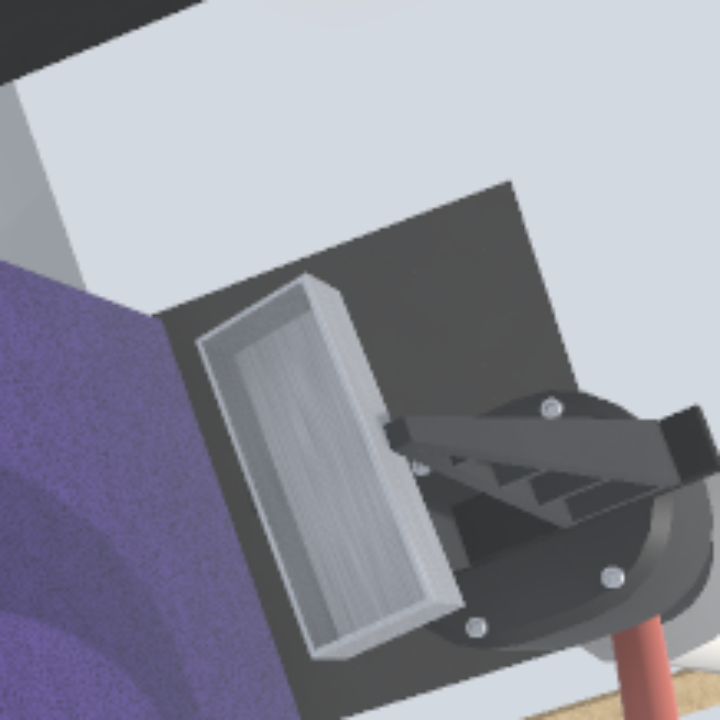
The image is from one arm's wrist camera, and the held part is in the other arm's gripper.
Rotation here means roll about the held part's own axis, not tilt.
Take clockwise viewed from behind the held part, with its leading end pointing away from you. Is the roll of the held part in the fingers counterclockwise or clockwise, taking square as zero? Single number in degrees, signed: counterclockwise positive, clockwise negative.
-3
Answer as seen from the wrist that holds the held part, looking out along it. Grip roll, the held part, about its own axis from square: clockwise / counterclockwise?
Clockwise
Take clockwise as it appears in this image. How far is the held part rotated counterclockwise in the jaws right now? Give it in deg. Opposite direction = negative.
3
